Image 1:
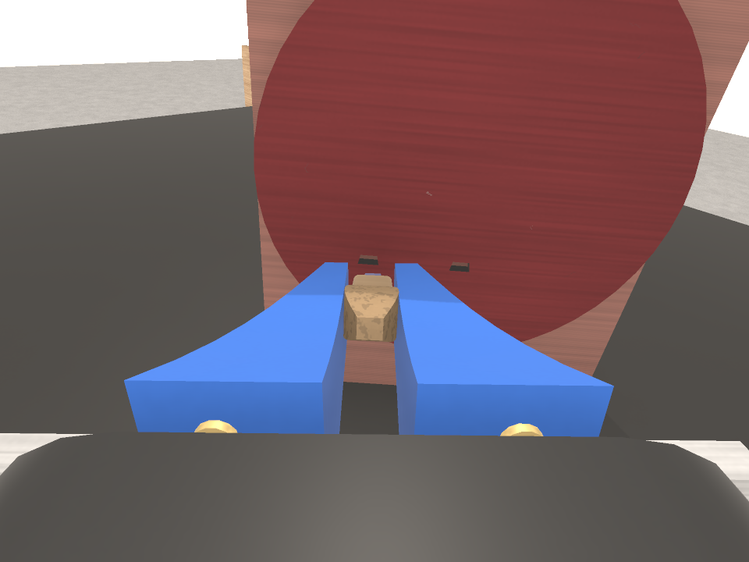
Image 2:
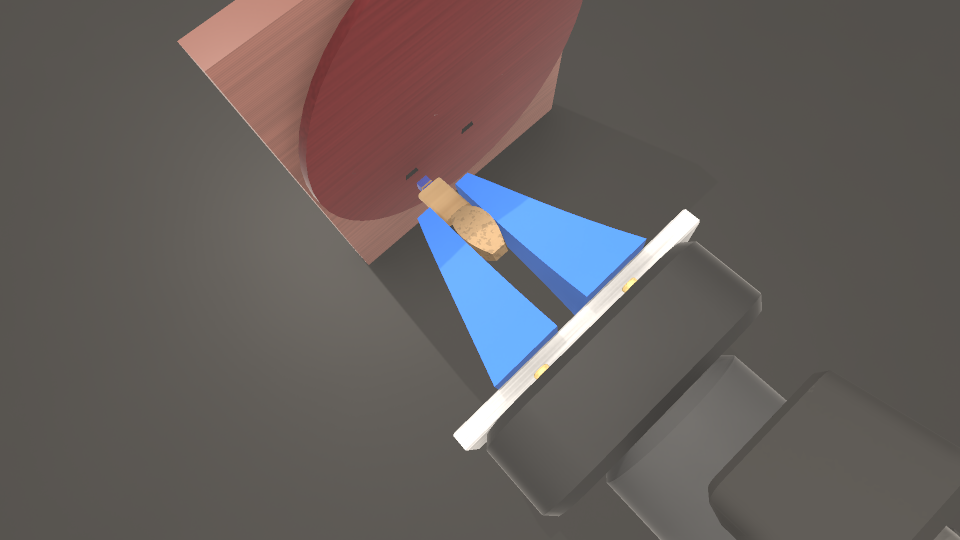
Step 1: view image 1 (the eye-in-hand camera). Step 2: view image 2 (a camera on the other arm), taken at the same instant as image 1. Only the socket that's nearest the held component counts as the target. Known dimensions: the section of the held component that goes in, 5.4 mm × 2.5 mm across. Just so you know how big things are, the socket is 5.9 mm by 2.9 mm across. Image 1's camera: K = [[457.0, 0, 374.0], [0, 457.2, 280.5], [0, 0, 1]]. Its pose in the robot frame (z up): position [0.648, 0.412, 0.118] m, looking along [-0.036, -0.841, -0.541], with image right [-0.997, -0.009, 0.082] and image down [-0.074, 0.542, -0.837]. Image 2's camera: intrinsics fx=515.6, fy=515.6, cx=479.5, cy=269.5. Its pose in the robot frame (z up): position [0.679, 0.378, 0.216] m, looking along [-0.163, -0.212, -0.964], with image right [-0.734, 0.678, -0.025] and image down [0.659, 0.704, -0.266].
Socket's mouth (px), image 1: [368, 260]
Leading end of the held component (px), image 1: [372, 277]
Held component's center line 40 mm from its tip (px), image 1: [370, 322]
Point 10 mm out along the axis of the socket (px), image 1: [367, 279]
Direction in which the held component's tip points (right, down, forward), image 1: [0.01, -0.23, 0.97]
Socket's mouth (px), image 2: [411, 173]
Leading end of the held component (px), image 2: [422, 181]
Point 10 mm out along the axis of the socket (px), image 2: [430, 192]
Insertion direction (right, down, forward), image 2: [-0.68, -0.70, 0.21]
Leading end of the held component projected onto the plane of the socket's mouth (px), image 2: [416, 175]
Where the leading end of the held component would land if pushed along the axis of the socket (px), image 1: [373, 271]

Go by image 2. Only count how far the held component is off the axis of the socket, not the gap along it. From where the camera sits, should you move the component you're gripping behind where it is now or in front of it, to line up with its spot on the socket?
In front

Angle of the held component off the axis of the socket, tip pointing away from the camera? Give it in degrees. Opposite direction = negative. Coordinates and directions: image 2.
19

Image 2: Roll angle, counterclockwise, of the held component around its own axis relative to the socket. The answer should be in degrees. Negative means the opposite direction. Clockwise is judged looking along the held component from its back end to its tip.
2

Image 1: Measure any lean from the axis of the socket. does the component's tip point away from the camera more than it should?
yes

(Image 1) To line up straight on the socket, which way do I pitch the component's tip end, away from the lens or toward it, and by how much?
Toward the lens, 20°
